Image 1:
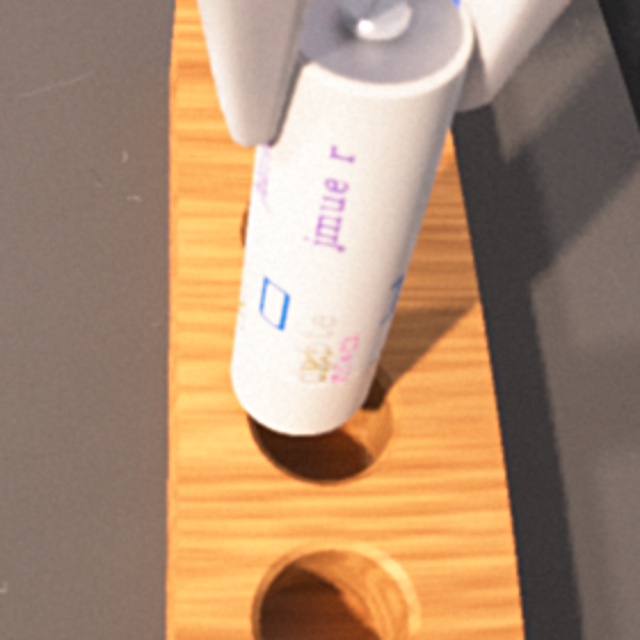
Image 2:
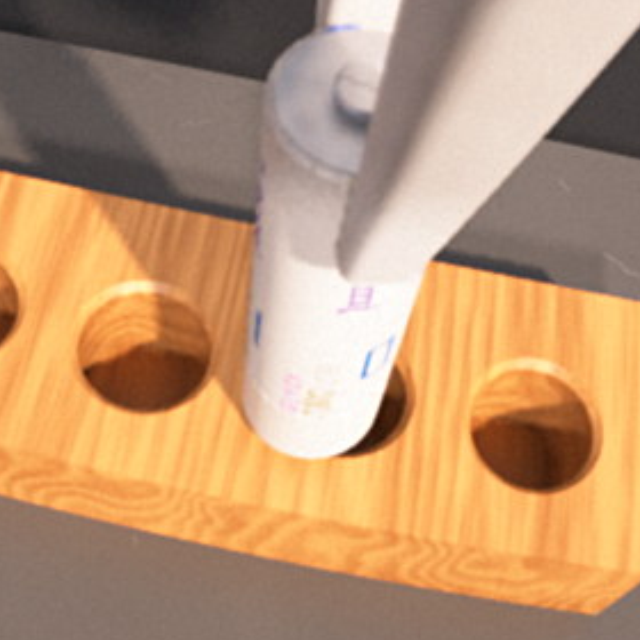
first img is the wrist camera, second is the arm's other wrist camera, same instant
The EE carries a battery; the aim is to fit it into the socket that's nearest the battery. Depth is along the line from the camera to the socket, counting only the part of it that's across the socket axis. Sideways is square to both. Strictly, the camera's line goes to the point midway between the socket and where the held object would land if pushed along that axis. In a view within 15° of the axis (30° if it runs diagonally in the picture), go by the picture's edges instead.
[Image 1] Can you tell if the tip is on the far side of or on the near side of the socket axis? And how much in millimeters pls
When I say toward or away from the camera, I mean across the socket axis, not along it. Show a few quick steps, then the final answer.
Image 1: tip at x=300, y=374, socket at x=325, y=412
Image 2: tip at x=309, y=396, socket at x=342, y=387
Let g be the gap along the axis, d the offset away from image 1's camera, and s the offset to the right in image 1
s ≈ -3.9 mm
In image 1 it looks 2.6 mm out along the axis: 0.44 g + 0.9 d + 0.03 s = 2.6
In image 2 it looks -2.9 mm across the axis (right is positive): -0.98 d + 0.21 s = -2.9
Solving: g = 1.8 mm, d = 2.1 mm
So: far side, 2.1 mm
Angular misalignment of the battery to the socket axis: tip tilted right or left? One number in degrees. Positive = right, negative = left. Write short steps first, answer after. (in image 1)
Tip at x=300, y=374
50 mm back along its center line: x=373, y=17
If it were straight, that would be at x=411, y=49
The difference has a component of 47.2 px left
At about 14.53 px/mm, that's 47.2 / 14.53 = 3.2 mm
Its upper end leans asin(3.2 / 50) = 4° that way, so its tip points right
So: 4
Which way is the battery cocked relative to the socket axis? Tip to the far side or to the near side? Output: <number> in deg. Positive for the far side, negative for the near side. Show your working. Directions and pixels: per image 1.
Tip at x=300, y=374
50 mm back along its center line: x=373, y=17
If it were straight, that would be at x=411, y=49
The difference has a component of 19.8 px to the far side
At about 10.44 px/mm, that's 19.8 / 10.44 = 1.9 mm
Its upper end leans asin(1.9 / 50) = 2° that way, so its tip points to the near side
So: -2
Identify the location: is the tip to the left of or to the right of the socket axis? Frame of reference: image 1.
left
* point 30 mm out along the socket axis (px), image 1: x=389, y=263
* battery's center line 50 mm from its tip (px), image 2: x=368, y=98
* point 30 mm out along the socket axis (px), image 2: x=402, y=234
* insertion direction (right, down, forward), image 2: [0.00, 0.62, 0.78]
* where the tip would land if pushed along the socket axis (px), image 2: x=307, y=403
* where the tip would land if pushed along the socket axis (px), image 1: x=298, y=382
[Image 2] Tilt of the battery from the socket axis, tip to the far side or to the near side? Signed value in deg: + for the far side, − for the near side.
3
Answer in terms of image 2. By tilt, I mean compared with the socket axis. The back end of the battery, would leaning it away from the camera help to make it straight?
Yes
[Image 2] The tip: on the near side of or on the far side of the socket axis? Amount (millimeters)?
near side, 3.3 mm
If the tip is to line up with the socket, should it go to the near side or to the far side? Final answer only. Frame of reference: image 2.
far side
